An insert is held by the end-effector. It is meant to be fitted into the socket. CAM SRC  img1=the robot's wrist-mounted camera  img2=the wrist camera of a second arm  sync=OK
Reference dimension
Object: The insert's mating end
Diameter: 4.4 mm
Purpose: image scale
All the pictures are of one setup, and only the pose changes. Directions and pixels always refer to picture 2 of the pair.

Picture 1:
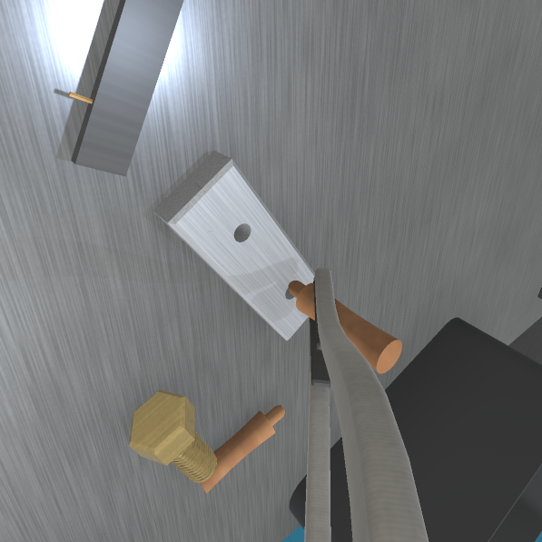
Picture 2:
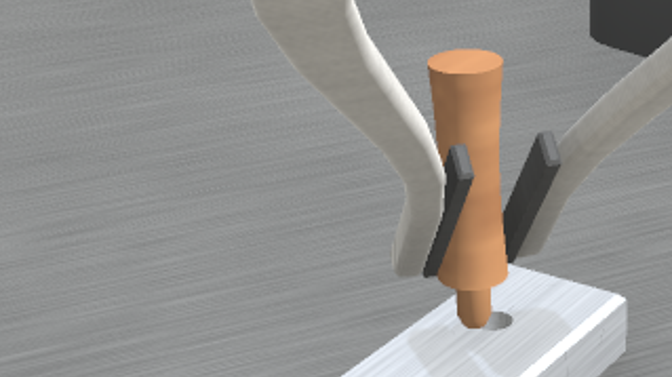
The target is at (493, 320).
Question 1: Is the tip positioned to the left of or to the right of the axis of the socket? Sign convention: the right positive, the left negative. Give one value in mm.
-2

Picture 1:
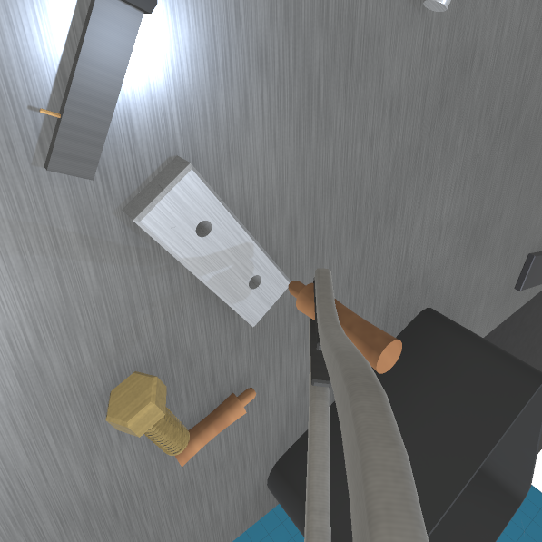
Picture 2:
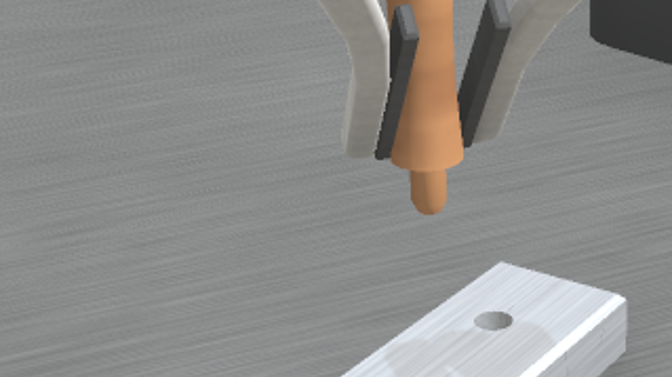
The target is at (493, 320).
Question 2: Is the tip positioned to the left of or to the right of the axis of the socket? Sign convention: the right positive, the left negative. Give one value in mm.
-8

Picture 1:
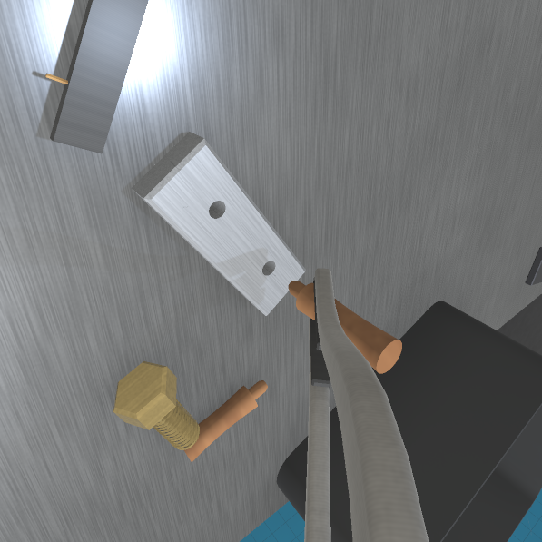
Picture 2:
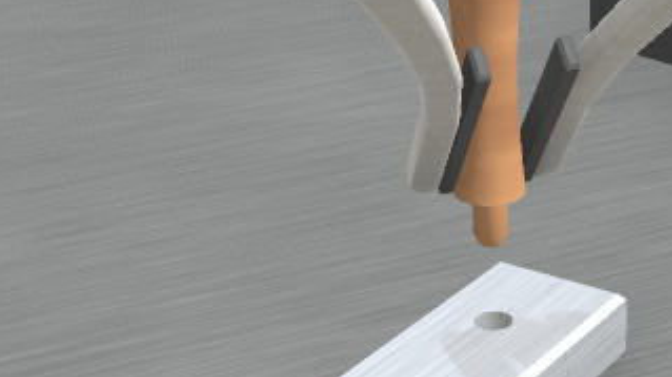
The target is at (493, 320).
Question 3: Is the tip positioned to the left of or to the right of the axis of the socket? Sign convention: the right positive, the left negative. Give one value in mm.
0

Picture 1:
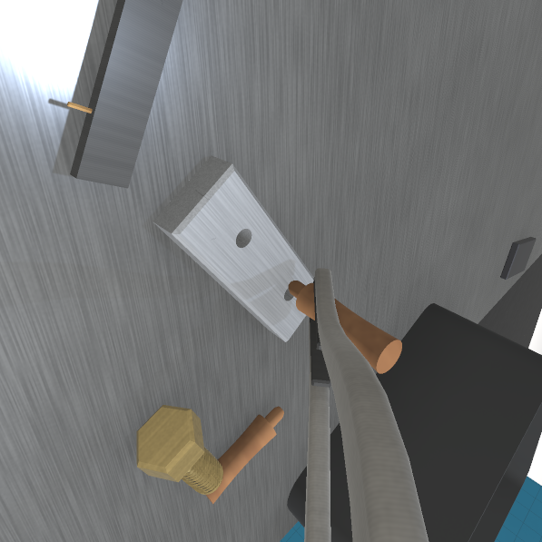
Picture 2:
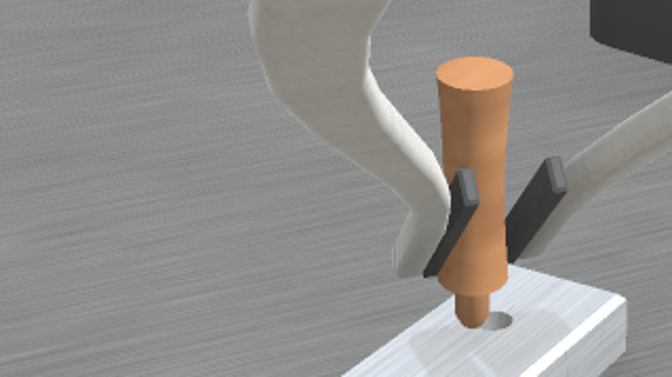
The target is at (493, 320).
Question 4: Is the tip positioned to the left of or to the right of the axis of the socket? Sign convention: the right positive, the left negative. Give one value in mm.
-3

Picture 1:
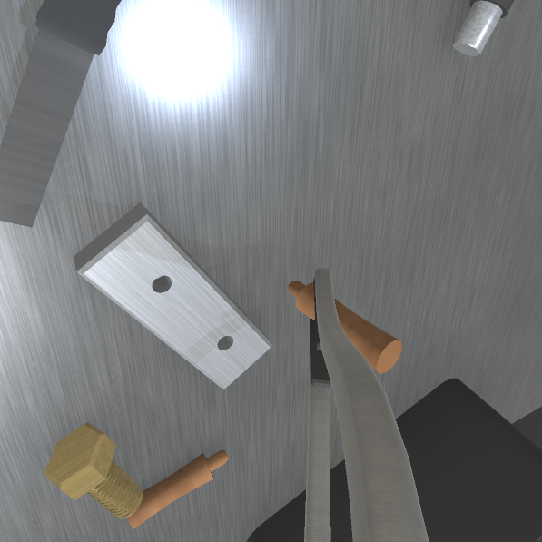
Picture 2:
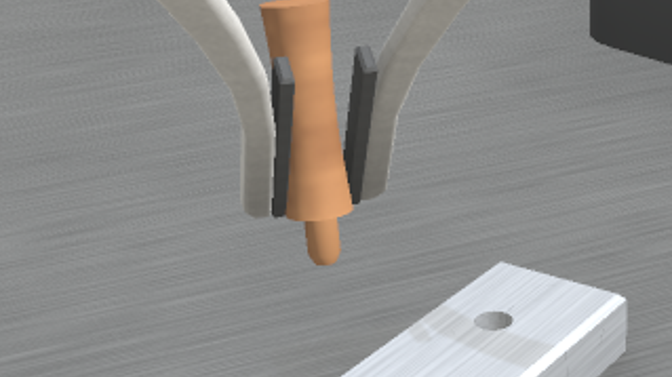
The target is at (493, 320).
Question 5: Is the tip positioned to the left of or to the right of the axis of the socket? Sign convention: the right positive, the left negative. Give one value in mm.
-22

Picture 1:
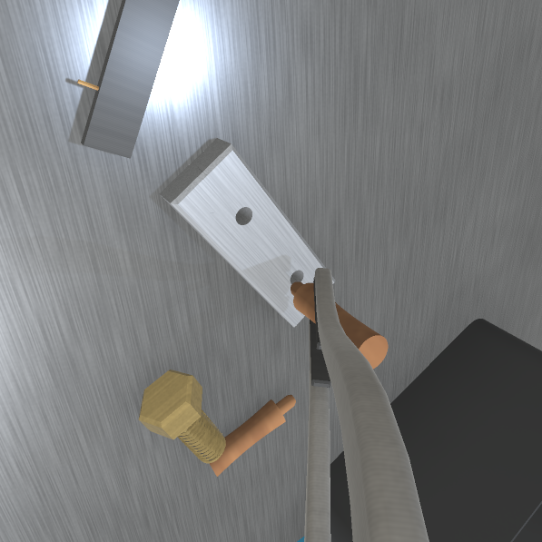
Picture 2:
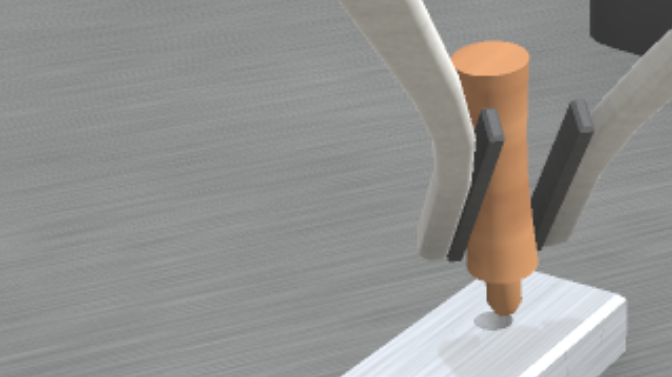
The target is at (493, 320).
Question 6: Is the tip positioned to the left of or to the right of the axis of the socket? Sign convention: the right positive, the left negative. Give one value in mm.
2
